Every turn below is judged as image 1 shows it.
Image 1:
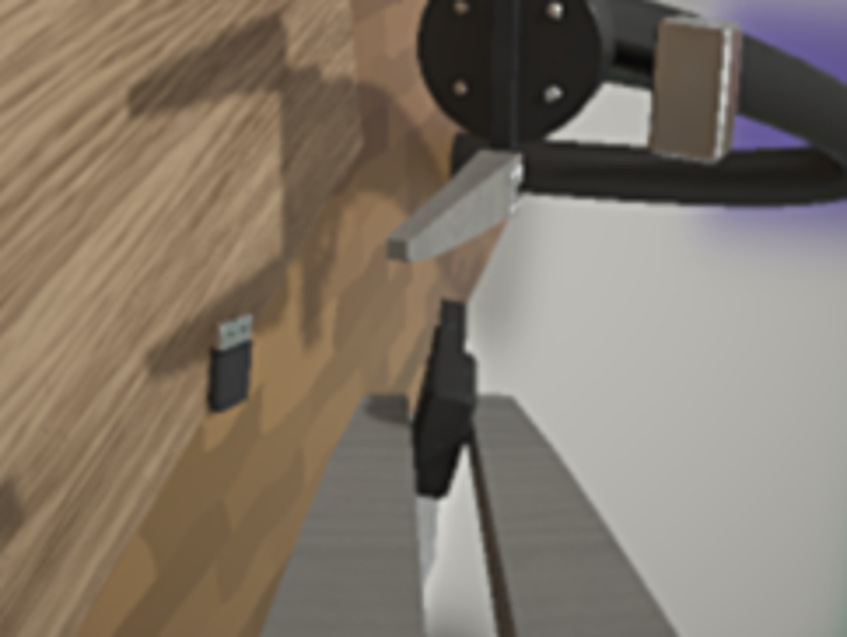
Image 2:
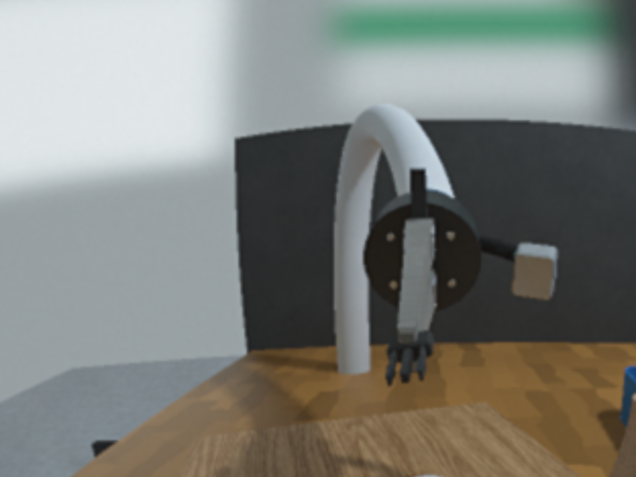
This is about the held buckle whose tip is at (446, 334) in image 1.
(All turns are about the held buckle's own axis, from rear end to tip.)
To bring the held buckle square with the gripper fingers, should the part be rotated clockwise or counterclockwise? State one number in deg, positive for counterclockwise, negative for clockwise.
10
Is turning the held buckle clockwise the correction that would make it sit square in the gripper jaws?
no
